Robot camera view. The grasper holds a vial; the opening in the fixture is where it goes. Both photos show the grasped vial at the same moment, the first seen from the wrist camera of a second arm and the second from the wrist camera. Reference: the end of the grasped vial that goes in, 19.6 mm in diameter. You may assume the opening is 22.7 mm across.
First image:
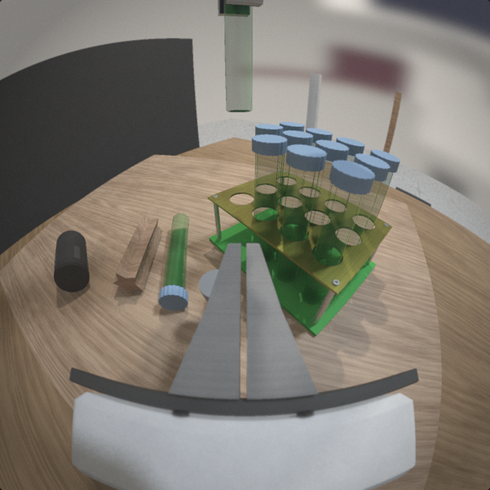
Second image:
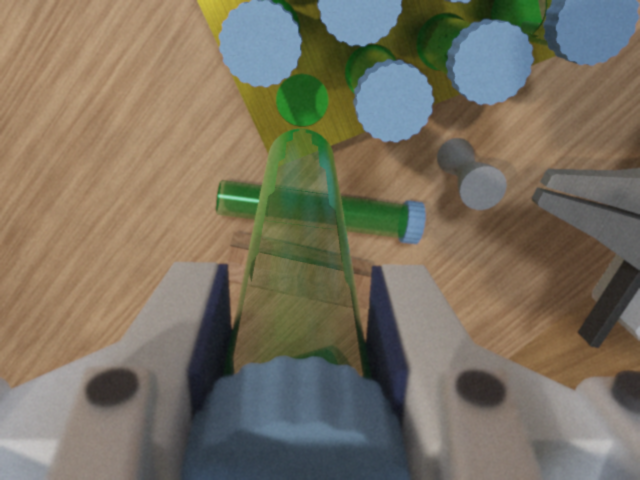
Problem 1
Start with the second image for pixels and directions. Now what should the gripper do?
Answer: It's lined up and straight, so slide it straight in.

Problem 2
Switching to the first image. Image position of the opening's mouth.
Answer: (241, 198)

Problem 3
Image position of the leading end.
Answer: (239, 111)

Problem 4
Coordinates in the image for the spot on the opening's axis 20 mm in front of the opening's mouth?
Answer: (241, 178)

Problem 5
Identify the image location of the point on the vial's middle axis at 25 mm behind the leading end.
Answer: (238, 80)

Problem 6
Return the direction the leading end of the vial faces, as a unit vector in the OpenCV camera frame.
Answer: [0.00, 0.74, 0.68]

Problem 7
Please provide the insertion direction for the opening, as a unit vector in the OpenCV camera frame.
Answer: [0.00, 0.74, 0.68]

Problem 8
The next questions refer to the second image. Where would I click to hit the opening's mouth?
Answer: (302, 100)

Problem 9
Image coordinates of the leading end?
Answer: (301, 160)

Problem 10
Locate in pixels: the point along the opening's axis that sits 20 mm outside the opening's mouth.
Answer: (302, 111)

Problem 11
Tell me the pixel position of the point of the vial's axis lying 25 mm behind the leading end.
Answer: (300, 190)

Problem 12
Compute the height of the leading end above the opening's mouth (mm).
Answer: 79.7 mm

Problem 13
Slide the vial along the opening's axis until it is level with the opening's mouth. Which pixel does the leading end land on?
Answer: (302, 103)

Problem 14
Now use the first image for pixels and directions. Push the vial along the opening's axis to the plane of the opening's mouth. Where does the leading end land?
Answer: (240, 198)
